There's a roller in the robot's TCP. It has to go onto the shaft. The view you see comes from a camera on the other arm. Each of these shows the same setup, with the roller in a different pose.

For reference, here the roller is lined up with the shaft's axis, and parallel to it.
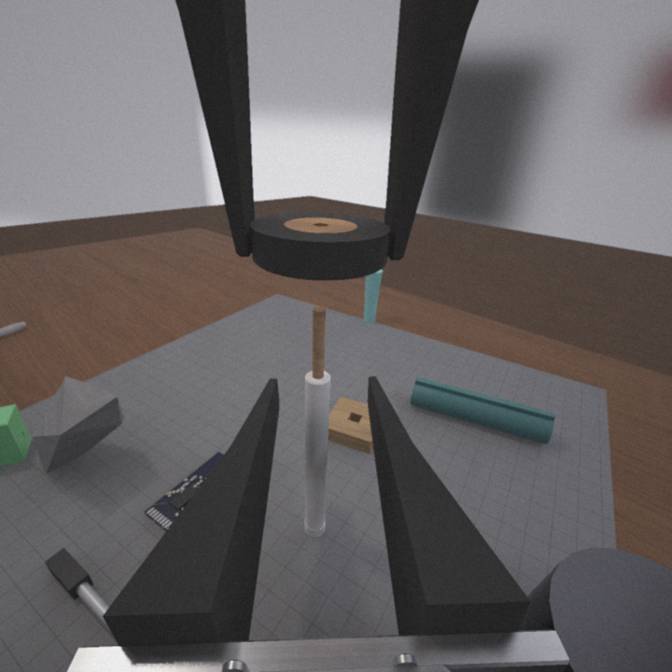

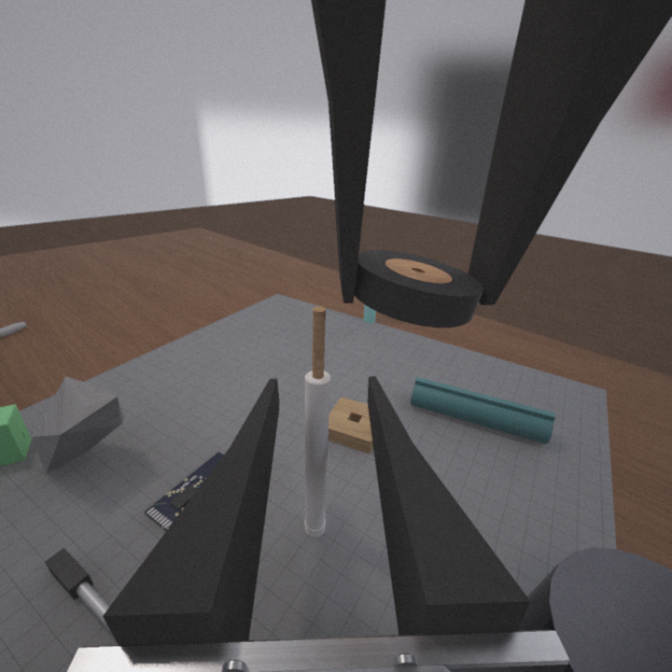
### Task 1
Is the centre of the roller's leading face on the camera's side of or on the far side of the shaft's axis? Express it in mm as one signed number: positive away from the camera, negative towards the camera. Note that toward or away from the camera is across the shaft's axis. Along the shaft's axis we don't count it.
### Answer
5
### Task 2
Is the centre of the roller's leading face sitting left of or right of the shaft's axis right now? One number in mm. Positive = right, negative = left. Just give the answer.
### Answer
31
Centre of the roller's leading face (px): [409, 299]
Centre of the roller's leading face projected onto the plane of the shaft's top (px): [407, 310]
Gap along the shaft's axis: 4 mm

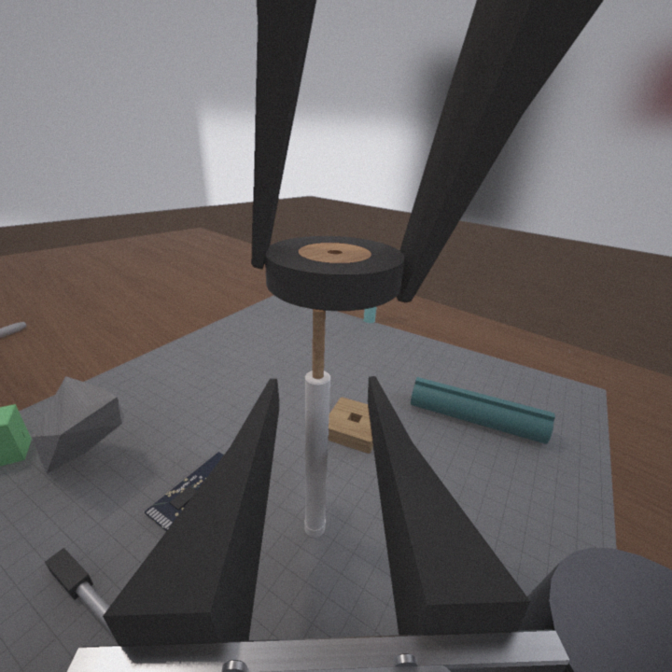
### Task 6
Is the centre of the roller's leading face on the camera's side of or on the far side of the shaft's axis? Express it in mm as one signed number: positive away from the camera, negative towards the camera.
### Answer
-4
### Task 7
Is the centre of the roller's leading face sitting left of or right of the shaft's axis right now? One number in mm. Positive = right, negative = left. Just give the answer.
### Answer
5
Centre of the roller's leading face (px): [333, 284]
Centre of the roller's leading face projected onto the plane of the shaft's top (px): [332, 314]
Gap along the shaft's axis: 10 mm

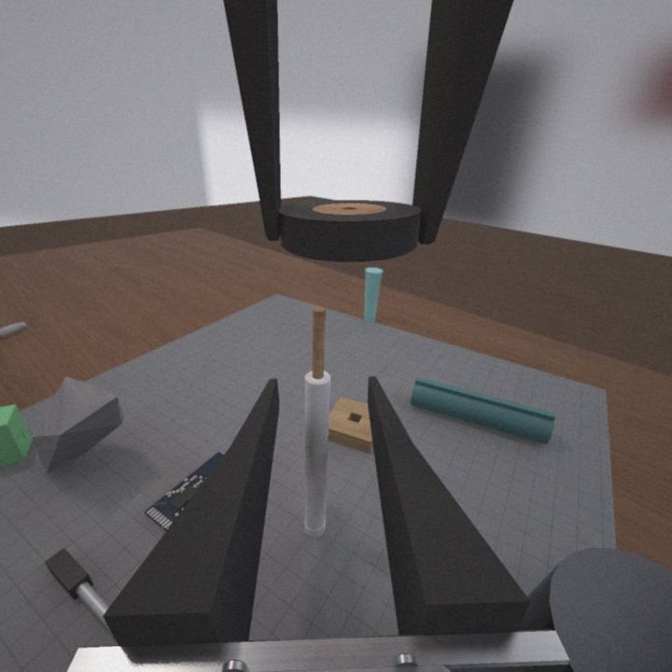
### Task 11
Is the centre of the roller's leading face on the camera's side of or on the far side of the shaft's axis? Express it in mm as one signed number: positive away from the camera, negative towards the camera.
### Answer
1
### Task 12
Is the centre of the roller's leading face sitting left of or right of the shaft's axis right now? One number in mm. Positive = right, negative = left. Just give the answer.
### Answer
9
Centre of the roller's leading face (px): [348, 243]
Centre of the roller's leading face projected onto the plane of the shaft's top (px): [345, 309]
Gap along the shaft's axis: 23 mm

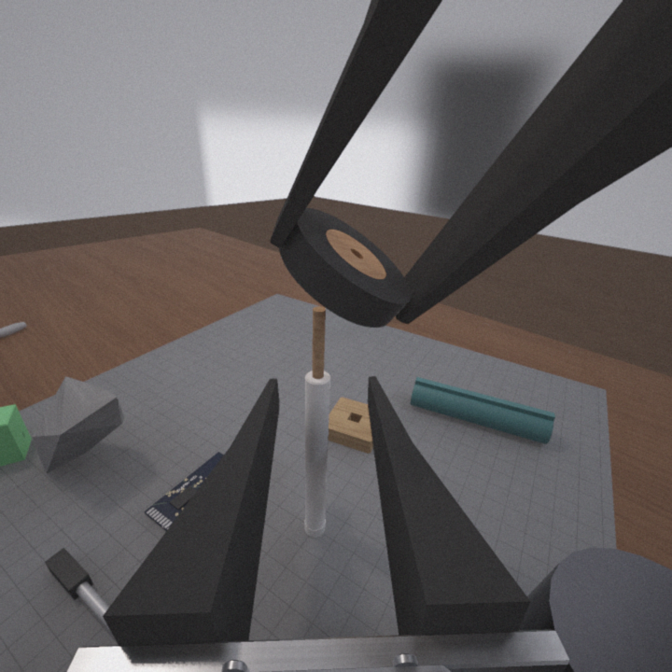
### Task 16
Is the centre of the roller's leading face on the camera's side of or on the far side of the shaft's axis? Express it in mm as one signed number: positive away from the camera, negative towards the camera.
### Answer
-5
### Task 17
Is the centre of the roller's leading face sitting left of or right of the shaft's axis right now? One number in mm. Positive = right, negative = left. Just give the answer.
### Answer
6
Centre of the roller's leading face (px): [336, 279]
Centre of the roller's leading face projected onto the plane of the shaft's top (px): [335, 315]
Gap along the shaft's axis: 12 mm

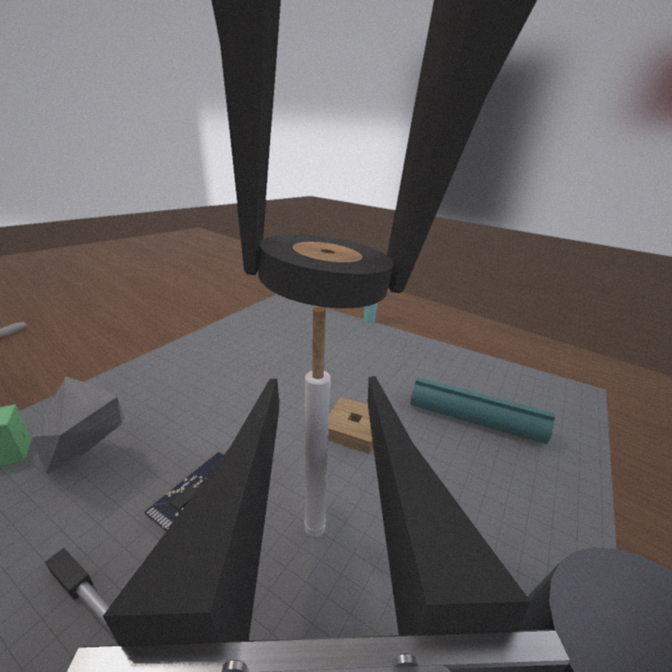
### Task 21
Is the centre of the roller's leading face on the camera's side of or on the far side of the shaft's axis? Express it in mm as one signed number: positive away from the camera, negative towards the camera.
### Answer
0
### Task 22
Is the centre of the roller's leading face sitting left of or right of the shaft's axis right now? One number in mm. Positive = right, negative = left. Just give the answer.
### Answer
1
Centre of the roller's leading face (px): [323, 283]
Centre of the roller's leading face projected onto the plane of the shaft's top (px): [322, 309]
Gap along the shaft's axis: 9 mm

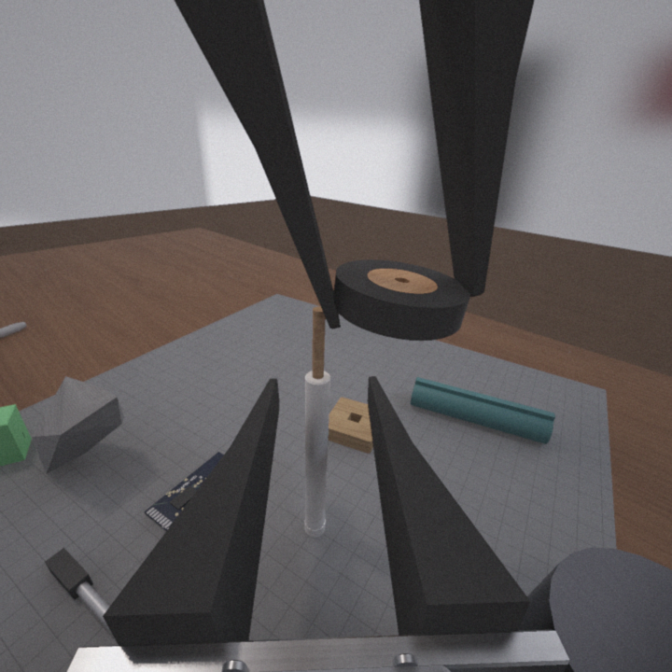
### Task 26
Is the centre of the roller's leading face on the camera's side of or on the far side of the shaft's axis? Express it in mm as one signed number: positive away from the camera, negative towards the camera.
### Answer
-2
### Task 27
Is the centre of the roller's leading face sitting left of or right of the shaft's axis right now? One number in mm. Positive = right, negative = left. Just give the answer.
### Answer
26
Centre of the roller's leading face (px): [395, 310]
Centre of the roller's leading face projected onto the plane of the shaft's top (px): [394, 316]
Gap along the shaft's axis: 2 mm
